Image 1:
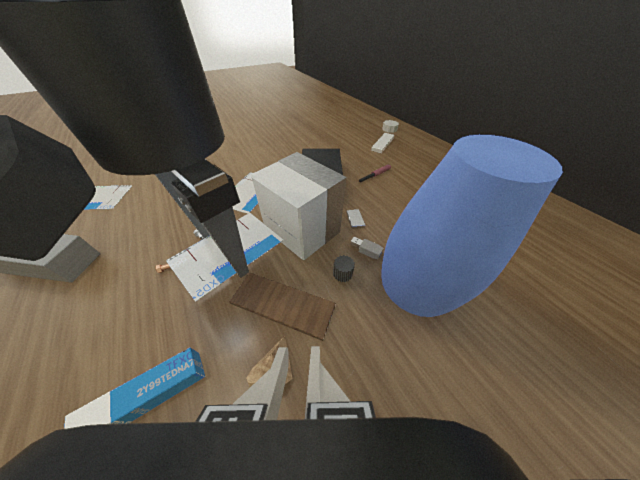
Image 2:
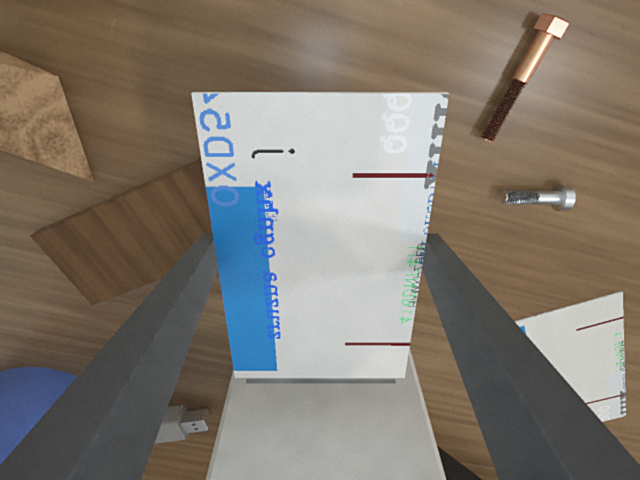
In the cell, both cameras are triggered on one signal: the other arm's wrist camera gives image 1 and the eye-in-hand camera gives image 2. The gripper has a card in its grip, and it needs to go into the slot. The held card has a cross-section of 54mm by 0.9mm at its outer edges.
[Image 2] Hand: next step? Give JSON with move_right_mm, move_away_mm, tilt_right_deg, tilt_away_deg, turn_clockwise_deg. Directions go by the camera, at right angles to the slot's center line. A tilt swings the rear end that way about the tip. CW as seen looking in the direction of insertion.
{"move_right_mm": 0.2, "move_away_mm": 12.4, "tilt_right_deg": 0, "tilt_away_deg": 0, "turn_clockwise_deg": 0}
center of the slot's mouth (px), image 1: [280, 226]
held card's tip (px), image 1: [265, 225]
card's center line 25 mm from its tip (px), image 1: [244, 239]
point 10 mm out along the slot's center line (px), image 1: [272, 231]
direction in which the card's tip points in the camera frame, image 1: [0.69, -0.55, 0.47]
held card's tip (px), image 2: [319, 377]
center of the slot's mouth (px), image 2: [320, 381]
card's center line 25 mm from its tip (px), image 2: [319, 316]
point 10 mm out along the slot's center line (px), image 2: [320, 361]
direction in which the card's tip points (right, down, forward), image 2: [0.00, 0.87, 0.49]
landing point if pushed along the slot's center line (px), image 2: [319, 410]
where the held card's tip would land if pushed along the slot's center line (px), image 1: [278, 217]
